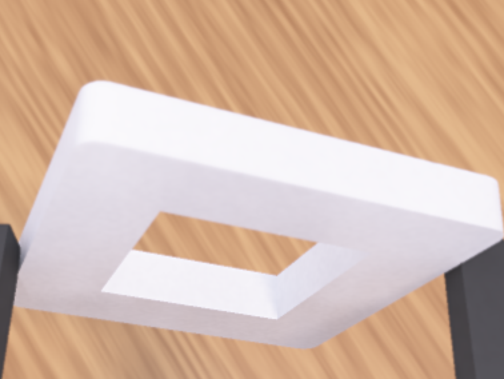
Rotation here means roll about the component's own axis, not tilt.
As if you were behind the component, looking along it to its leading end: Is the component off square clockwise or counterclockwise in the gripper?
Clockwise
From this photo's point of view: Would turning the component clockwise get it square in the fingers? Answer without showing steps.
No
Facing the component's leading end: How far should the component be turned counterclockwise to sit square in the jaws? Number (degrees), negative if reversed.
-22
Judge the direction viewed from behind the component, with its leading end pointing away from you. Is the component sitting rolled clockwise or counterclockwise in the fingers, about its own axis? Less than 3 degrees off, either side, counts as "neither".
Clockwise
